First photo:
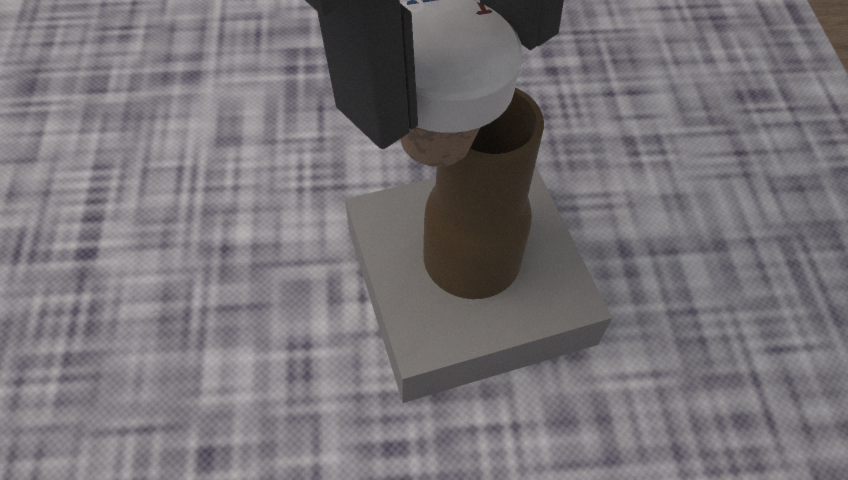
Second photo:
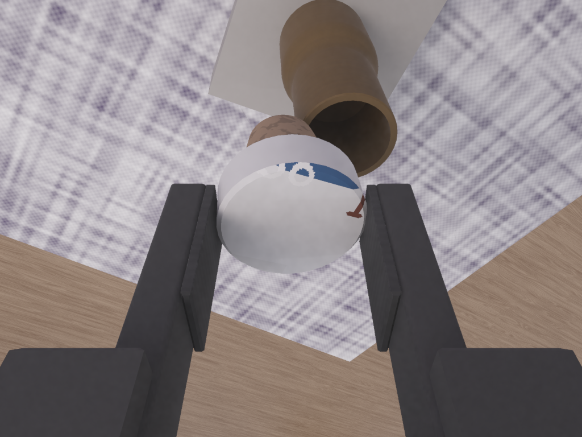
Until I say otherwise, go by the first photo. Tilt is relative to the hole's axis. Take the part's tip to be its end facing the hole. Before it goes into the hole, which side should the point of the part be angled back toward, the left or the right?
It should be angled back toward the right.
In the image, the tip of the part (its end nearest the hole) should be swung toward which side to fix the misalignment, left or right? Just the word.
right
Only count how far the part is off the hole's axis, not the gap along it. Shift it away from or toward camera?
Away
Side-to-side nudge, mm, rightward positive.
14.2 mm
